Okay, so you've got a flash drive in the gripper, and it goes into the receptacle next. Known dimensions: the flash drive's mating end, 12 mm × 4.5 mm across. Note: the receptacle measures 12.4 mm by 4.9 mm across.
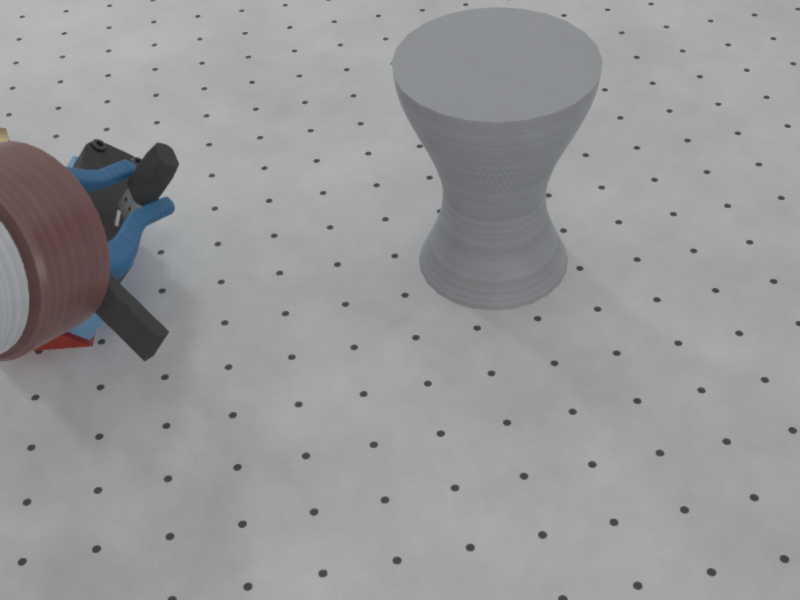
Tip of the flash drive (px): (125, 215)
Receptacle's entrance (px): (120, 217)
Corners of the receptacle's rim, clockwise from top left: (116, 205), (128, 210), (124, 230), (113, 225)
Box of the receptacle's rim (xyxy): [113, 205, 128, 230]
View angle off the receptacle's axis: 52°
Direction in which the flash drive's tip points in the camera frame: [-0.58, 0.66, 0.48]
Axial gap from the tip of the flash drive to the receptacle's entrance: 5.3 mm
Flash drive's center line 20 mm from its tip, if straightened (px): (148, 181)
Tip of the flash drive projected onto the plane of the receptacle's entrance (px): (120, 223)
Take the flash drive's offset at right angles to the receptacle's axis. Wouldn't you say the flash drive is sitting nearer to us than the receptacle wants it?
Yes
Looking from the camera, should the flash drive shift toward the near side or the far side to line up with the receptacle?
Far side
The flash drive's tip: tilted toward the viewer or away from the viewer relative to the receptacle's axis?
Toward
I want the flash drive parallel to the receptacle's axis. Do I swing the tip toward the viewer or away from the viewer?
Away
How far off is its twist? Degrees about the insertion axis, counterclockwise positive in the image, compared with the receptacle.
+22
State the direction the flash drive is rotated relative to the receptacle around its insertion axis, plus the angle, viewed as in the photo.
counterclockwise, 22°
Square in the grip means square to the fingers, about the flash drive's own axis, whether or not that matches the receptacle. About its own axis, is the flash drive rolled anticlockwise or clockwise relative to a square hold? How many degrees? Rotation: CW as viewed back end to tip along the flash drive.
Clockwise, 32°
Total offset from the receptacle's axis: 3.7 mm
